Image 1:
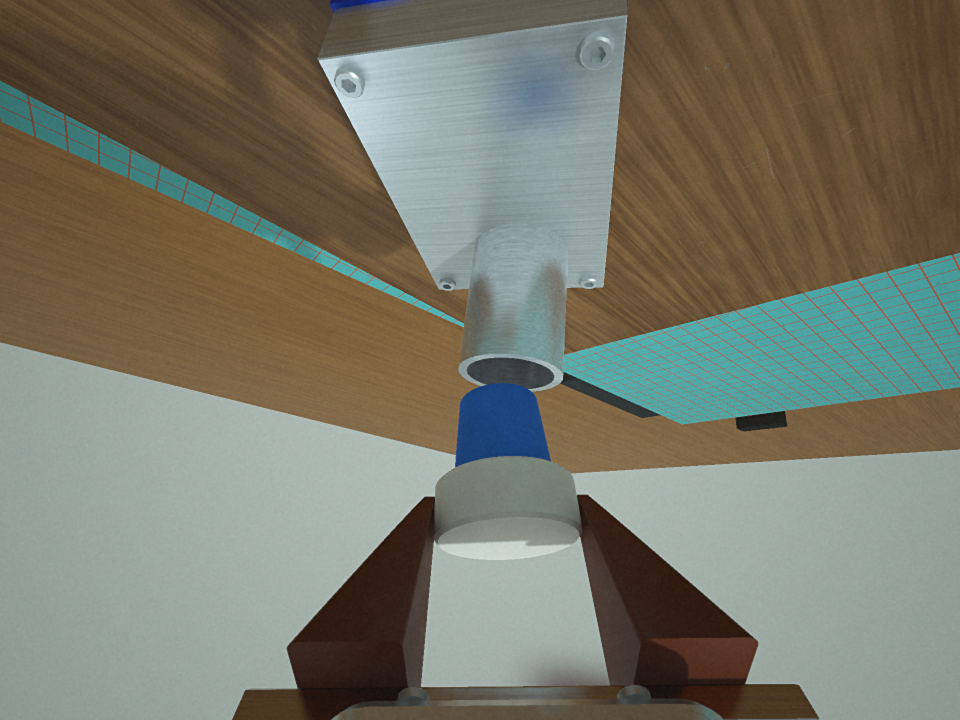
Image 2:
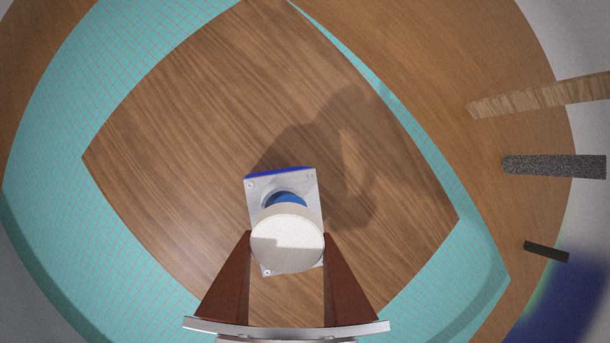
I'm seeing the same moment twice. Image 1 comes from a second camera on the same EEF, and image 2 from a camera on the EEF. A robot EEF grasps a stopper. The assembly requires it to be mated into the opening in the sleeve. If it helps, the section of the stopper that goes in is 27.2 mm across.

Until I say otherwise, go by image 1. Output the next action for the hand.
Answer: Swing the stopper's back end 8° left and 15° to the far side, pivoting on its tip. Shift the stopper 2.8 mm right and 1.6 mm to the near side. Then slide it straight in.
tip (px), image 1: [498, 405]
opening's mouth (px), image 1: [510, 374]
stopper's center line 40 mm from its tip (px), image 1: [508, 537]
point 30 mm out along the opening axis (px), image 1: [501, 471]
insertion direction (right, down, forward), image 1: [0.11, -0.92, 0.38]
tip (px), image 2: [289, 210]
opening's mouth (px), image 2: [284, 210]
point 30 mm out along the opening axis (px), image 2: [289, 220]
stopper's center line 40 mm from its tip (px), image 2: [286, 246]
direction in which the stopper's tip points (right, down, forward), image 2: [-0.03, -0.30, 0.95]
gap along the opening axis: 9.8 mm
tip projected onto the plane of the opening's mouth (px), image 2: [288, 207]
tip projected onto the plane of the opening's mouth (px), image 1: [501, 375]
